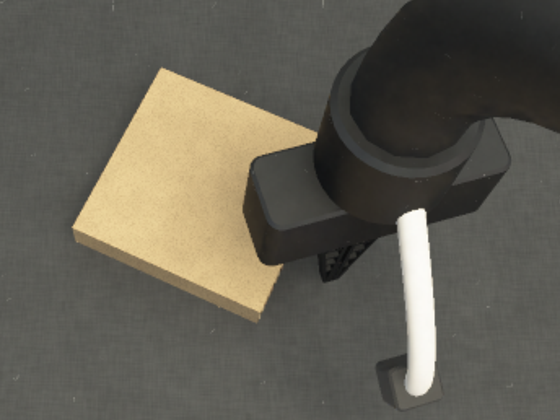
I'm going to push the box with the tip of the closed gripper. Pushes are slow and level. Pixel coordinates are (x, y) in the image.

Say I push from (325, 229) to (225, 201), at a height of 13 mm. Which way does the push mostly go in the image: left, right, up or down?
left

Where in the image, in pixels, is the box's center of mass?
(207, 191)

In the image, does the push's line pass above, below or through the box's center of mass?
Through it

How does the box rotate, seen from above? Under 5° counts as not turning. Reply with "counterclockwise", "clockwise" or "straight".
straight
